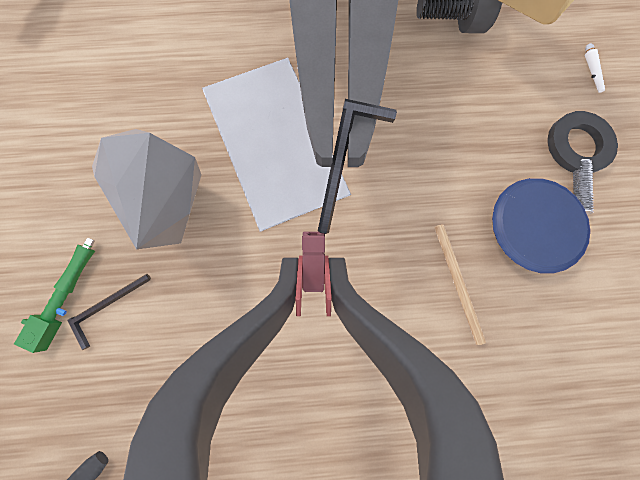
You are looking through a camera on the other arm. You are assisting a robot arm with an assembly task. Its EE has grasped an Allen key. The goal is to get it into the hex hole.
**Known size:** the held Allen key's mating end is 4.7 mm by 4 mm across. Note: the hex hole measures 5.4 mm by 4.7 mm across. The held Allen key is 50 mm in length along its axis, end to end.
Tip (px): (323, 232)
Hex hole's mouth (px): (313, 233)
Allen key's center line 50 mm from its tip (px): (351, 100)
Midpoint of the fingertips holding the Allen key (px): (340, 162)
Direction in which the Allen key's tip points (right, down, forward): [-0.20, 0.95, 0.25]
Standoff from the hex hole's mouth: 0.5 mm
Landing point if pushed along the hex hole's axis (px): (323, 233)
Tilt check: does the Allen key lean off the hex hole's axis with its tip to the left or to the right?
Left
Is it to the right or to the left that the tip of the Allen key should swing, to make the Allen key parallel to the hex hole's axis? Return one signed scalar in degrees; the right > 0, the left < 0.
11
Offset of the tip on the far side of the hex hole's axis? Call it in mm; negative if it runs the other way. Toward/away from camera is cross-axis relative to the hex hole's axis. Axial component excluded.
-0.1
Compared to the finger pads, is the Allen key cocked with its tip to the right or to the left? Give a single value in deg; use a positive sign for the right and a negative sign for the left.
-11
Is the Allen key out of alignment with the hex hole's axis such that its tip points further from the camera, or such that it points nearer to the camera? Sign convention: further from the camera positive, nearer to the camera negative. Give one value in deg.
0
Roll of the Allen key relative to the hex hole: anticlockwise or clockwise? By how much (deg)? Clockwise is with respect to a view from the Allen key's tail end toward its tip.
Can't tell exactly from this view: probably between 8° clockwise and 32° anticlockwise. I'd look again from closer, or from another side.
